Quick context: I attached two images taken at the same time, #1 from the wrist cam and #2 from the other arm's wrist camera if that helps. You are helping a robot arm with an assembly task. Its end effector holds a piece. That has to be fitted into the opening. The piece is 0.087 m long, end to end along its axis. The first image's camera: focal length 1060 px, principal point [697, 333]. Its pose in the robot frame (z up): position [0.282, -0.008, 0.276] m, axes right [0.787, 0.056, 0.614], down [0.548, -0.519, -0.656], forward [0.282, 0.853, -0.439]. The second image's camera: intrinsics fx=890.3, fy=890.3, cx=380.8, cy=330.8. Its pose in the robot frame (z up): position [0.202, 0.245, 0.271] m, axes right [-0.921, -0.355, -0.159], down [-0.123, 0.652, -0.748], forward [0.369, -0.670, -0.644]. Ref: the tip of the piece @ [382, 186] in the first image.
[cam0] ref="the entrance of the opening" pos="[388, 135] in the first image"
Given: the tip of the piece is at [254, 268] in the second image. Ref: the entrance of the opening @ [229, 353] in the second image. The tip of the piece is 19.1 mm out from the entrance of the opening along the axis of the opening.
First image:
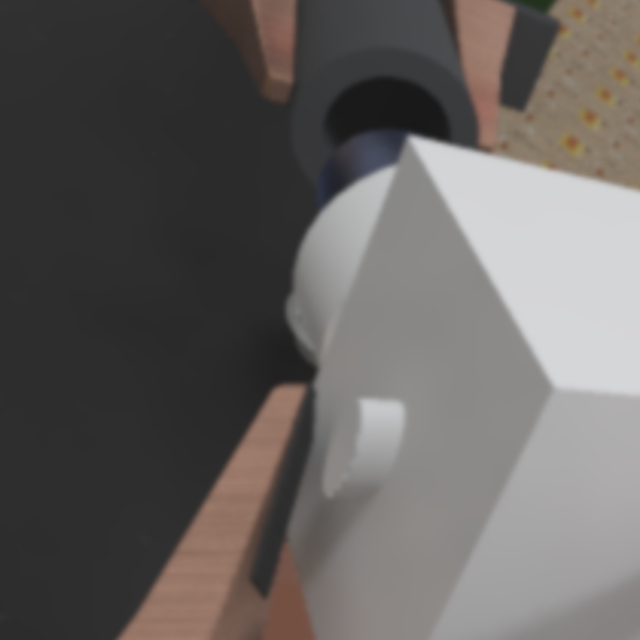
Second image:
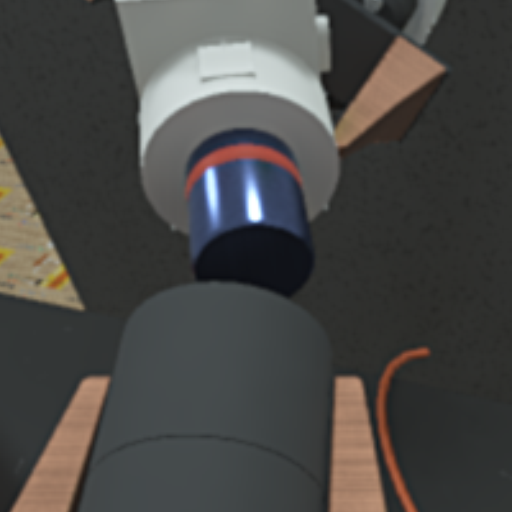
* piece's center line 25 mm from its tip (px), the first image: [427, 272]
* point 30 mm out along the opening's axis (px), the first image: [403, 219]
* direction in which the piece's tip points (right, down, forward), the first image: [-0.45, -0.59, 0.67]
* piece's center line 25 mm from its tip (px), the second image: [242, 172]
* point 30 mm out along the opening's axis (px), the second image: [248, 220]
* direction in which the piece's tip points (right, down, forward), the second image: [0.18, 0.75, -0.63]
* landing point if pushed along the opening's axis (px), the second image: [243, 356]
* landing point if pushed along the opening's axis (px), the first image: [374, 135]
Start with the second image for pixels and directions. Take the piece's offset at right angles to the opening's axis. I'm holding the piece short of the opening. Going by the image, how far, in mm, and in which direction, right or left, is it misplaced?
2 mm, right
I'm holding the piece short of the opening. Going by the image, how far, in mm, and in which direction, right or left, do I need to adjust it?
2 mm, left
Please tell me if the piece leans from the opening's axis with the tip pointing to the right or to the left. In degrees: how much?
10° right
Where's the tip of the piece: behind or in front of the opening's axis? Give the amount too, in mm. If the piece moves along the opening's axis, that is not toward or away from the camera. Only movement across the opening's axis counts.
0 mm
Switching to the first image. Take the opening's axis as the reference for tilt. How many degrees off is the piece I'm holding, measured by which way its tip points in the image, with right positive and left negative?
-10°
